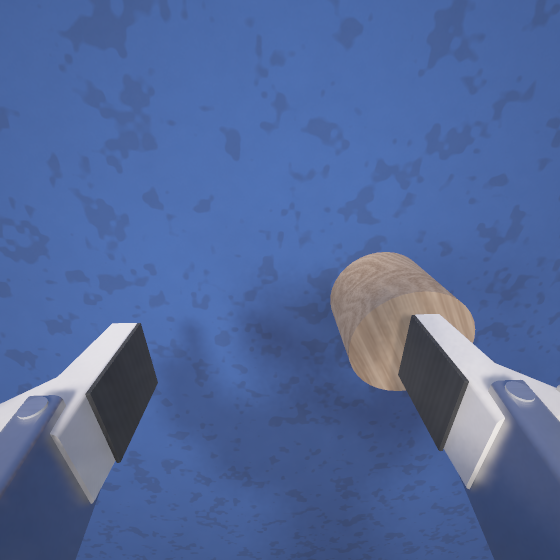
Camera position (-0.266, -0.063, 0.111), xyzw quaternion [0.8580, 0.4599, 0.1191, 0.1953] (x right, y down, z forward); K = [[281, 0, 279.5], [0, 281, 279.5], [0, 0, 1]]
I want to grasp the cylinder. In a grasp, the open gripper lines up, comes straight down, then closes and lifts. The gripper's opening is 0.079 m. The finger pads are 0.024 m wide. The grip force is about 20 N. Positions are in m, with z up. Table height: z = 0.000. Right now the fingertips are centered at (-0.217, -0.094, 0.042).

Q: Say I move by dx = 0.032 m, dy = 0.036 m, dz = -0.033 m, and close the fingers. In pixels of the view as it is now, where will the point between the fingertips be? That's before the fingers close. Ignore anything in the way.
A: (387, 309)

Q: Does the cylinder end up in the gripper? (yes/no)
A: yes
